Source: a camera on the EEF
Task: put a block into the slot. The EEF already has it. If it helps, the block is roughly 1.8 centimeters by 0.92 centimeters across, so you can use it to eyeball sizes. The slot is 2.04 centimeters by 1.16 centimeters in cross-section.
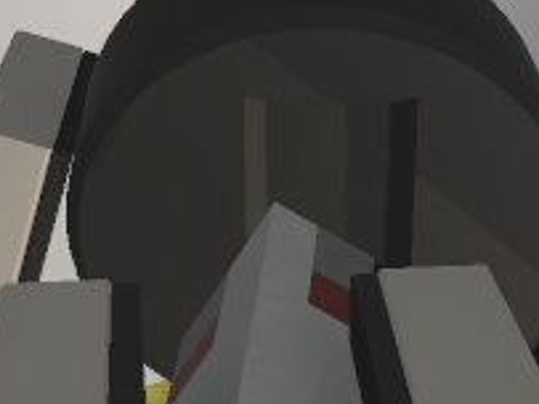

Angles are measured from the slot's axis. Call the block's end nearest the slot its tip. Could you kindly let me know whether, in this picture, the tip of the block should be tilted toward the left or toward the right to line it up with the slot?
The tip should be tilted toward the left.
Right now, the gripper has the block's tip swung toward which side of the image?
Right
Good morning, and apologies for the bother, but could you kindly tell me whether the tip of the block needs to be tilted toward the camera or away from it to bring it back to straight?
Toward
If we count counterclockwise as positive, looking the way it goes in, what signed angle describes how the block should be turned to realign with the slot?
28°
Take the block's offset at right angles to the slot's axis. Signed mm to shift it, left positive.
-5 mm
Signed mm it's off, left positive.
5 mm
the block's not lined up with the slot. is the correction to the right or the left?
to the right
